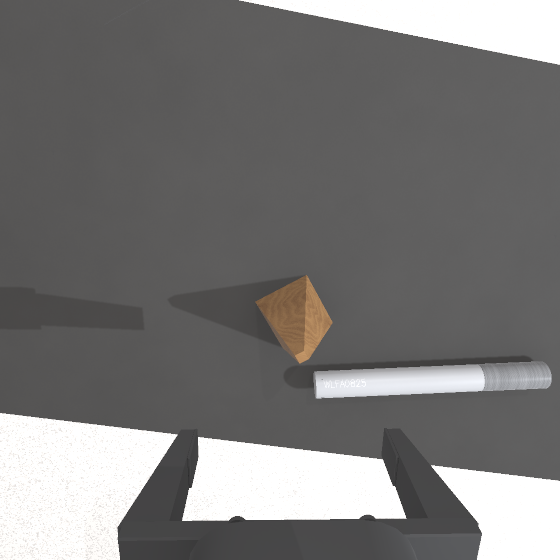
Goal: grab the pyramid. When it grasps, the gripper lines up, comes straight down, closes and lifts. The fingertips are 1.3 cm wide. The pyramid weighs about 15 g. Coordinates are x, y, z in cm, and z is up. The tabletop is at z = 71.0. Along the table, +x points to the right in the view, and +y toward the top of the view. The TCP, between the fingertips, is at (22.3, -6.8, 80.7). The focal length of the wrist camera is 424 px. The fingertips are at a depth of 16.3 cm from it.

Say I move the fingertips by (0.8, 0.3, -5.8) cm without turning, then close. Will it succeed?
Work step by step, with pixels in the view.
Open fingertips: (231, 363) and (369, 363)
Their height above the table: 3.9 cm
Way in: clear.
The fingers overlap it by 0.8 cm from their tips.
They meet a corner or a slope.
That's too steep for friction to hold.
Answer: No.
